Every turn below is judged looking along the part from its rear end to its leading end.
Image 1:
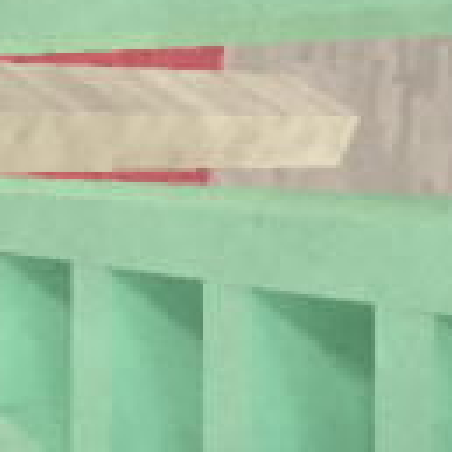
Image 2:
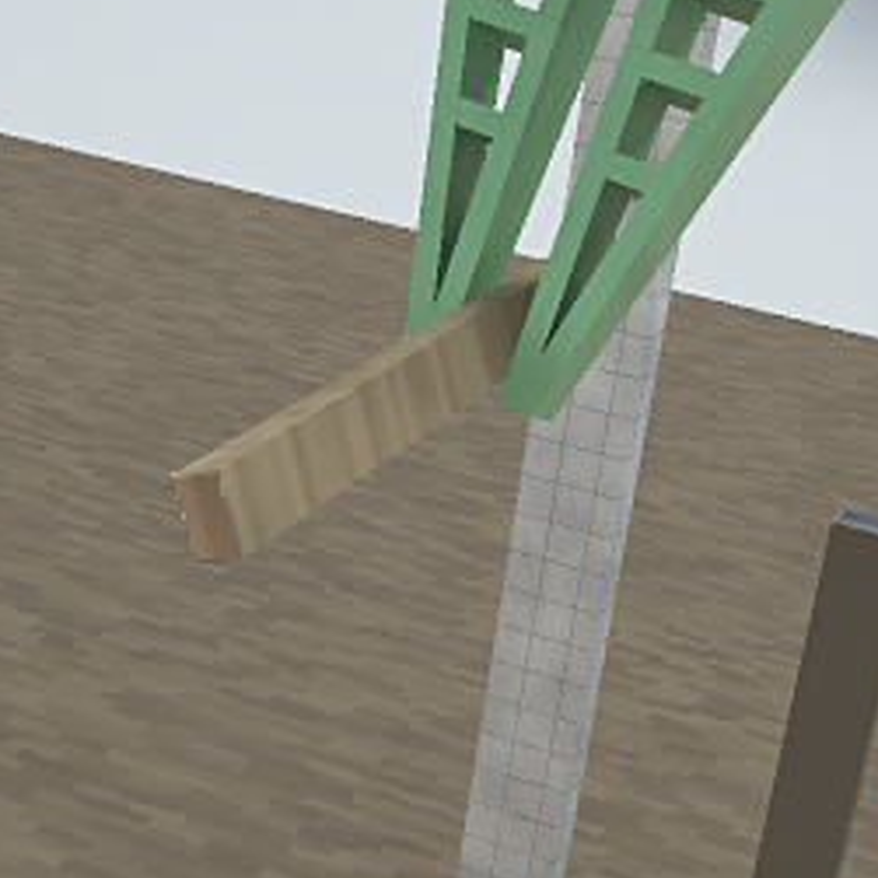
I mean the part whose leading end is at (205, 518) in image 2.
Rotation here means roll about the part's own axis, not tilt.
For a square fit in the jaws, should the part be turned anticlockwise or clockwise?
anticlockwise
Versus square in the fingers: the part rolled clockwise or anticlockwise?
clockwise
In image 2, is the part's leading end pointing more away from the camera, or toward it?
toward
